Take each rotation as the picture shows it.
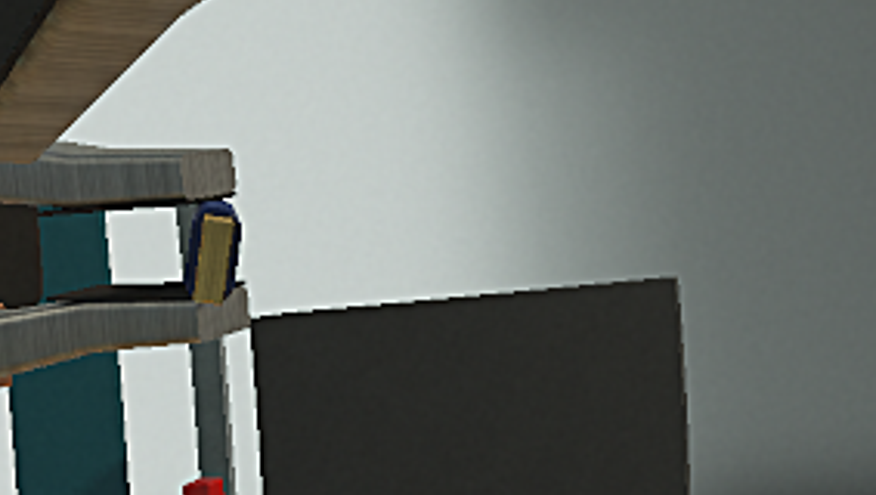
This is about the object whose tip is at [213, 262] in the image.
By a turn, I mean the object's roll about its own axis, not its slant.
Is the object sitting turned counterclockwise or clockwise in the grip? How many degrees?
Clockwise, 13.9°
